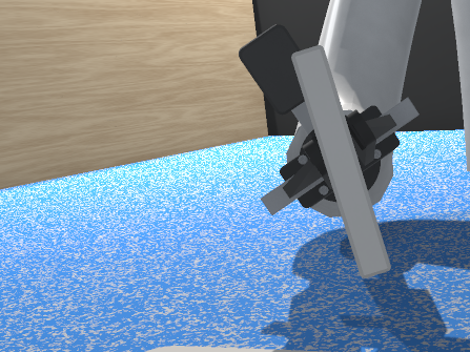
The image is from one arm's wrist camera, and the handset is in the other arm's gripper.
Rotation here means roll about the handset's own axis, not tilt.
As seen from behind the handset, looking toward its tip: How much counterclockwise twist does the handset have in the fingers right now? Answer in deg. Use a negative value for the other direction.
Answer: 17

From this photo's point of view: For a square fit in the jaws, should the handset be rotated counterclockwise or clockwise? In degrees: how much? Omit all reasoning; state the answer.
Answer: 17 degrees counterclockwise
